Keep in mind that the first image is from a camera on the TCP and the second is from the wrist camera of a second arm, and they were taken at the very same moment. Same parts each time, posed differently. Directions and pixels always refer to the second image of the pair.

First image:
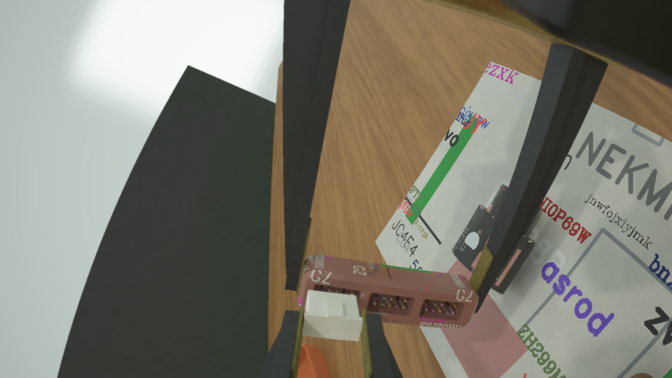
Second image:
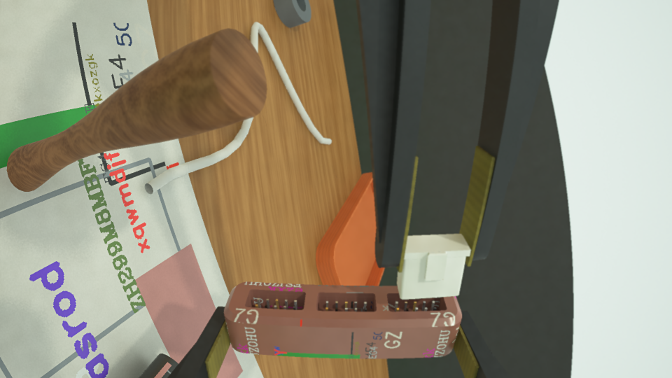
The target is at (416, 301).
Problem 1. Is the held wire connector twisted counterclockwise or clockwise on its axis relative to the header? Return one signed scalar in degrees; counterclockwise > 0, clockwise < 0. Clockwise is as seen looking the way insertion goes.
+1
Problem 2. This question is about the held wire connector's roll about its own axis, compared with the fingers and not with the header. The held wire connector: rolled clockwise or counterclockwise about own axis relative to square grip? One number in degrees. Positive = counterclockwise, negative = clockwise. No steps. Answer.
-7
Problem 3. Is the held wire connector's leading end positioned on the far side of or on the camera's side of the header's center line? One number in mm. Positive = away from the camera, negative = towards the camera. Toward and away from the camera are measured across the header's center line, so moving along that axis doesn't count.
-1
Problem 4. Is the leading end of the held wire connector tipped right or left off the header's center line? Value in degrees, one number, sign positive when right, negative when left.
+2
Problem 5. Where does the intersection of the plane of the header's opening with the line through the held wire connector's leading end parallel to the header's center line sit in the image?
(424, 304)

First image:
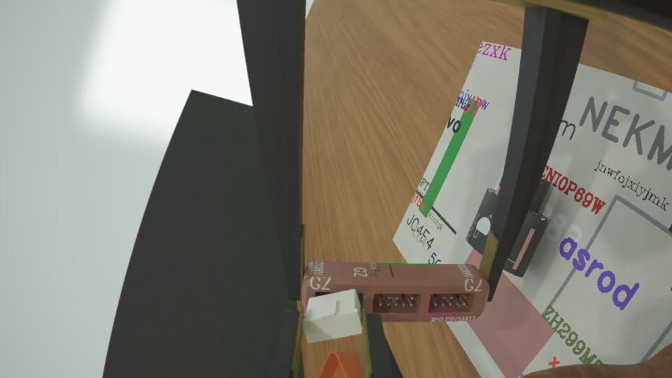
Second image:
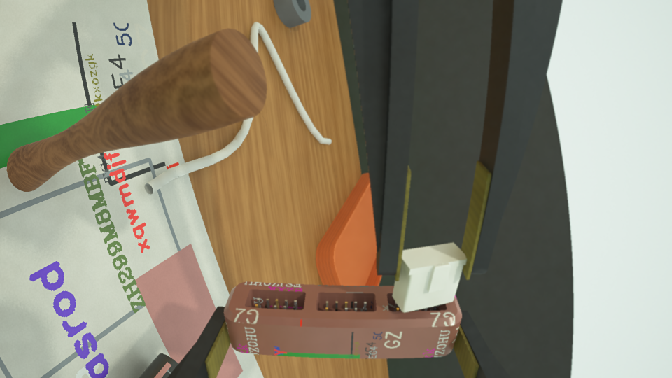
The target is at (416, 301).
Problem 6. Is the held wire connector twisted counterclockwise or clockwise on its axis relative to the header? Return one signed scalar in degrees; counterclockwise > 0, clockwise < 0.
+18
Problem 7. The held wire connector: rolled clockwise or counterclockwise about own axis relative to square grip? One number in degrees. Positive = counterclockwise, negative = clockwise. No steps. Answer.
+18
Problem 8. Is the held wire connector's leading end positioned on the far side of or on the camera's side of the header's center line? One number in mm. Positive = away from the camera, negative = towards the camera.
0
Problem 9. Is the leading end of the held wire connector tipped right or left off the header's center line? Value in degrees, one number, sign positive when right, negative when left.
-3
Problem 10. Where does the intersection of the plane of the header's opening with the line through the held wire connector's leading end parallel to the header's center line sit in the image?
(422, 303)

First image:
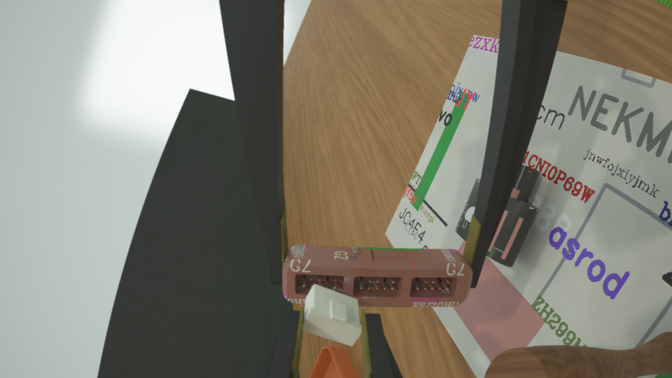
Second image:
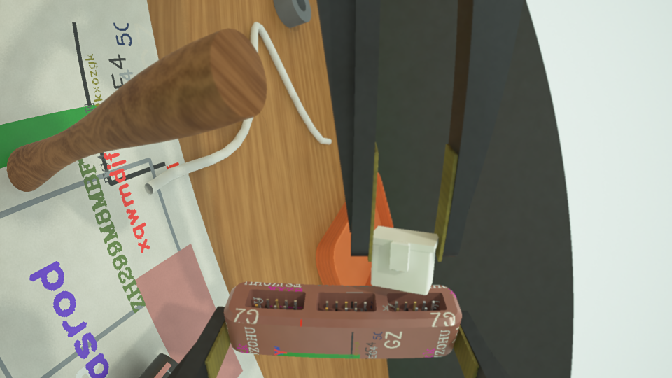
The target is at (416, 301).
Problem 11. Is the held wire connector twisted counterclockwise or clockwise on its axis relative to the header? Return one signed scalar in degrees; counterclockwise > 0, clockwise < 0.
-23
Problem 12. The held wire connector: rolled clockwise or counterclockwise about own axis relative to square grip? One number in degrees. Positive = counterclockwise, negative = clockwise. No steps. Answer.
-23
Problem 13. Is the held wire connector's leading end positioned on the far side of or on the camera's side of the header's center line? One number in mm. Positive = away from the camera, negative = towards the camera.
+2
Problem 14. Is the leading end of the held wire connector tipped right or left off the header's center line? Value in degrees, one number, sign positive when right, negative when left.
+3
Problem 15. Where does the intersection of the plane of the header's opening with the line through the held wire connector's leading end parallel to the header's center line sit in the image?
(400, 295)

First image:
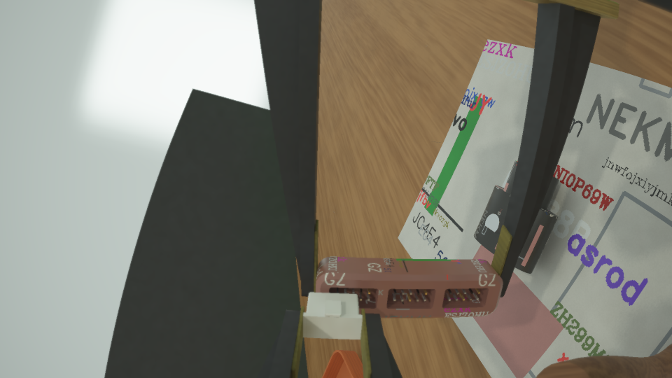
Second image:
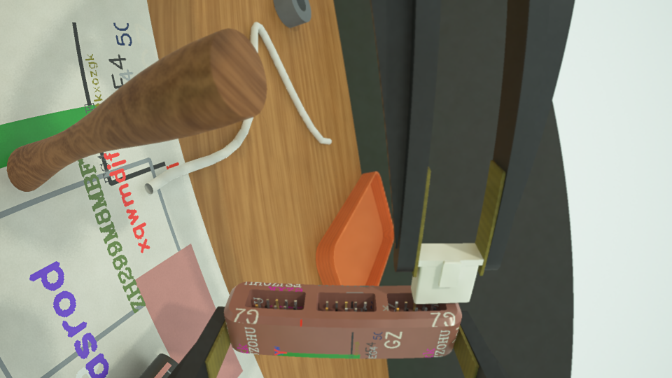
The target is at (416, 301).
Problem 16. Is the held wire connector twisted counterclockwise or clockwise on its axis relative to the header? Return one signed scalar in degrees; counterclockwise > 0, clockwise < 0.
0
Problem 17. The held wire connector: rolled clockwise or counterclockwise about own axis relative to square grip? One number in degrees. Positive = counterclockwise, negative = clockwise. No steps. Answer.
0
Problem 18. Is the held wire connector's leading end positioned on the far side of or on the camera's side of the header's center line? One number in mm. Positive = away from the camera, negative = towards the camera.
+4
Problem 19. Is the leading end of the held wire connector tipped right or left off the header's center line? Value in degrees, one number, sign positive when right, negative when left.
0
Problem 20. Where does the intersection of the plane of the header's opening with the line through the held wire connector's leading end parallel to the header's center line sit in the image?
(439, 298)
